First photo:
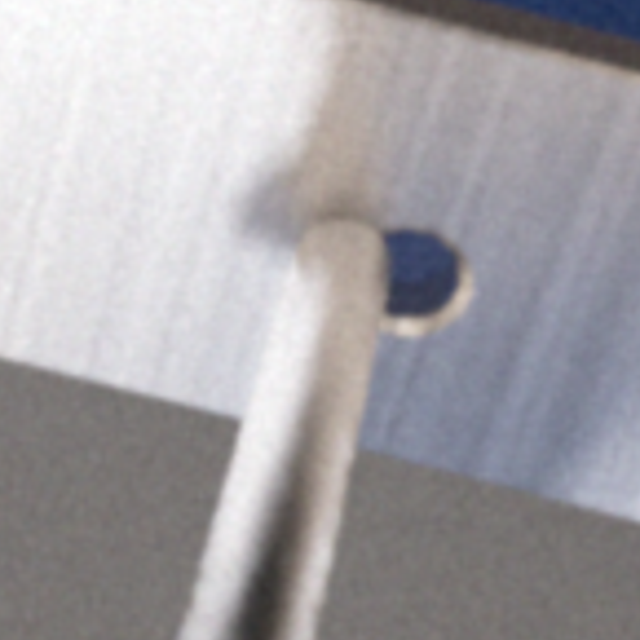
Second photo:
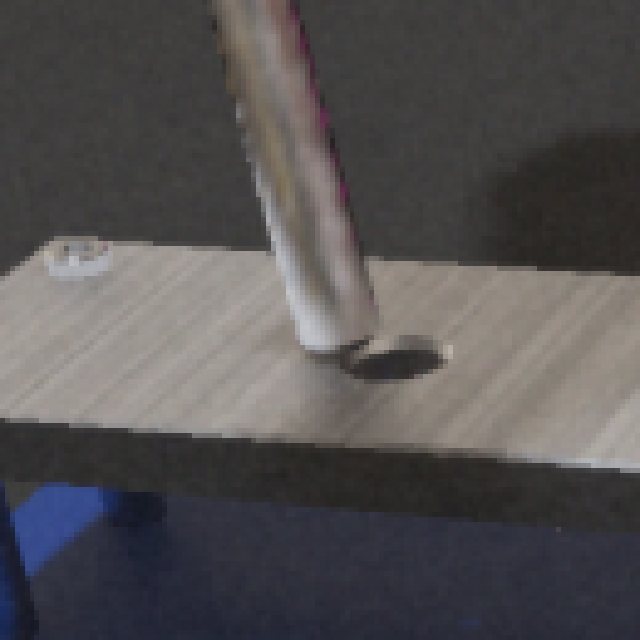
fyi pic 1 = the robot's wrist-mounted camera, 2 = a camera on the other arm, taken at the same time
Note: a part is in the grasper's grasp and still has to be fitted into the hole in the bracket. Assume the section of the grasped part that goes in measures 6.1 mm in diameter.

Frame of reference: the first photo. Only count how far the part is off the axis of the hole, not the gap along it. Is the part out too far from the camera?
No
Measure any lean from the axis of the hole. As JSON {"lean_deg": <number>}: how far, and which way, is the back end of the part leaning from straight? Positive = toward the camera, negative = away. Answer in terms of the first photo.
{"lean_deg": 4}
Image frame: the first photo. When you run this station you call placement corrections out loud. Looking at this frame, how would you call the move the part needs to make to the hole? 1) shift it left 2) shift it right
2
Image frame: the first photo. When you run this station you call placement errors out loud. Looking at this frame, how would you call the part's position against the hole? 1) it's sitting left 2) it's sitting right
1
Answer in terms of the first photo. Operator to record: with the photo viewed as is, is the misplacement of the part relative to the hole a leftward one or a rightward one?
Leftward
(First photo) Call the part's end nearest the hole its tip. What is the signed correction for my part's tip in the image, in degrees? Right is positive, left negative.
-6°
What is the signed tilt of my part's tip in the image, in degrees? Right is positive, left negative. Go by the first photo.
6°
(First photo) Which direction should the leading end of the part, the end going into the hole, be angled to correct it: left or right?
left
